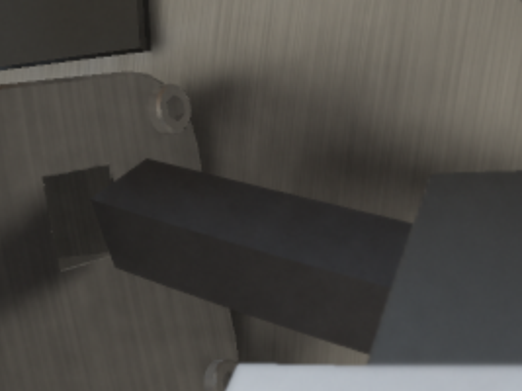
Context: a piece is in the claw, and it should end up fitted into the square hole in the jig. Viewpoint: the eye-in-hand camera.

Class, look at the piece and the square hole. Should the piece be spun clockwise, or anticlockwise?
clockwise

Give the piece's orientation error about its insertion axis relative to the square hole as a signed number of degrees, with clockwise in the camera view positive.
-22°

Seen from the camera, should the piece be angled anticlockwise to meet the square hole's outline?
No

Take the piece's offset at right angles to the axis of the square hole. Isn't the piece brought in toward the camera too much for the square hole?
No

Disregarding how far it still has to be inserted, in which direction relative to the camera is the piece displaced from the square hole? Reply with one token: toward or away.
away

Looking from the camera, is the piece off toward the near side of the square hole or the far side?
Far side

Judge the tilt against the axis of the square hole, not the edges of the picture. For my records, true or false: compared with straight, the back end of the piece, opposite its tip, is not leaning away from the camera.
True

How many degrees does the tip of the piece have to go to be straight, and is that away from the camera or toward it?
2°, toward the camera

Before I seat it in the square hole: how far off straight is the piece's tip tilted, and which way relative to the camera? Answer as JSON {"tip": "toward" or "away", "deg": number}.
{"tip": "away", "deg": 2}

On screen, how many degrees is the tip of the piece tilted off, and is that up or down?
16°, up

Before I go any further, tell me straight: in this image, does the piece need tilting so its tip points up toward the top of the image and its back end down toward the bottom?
No
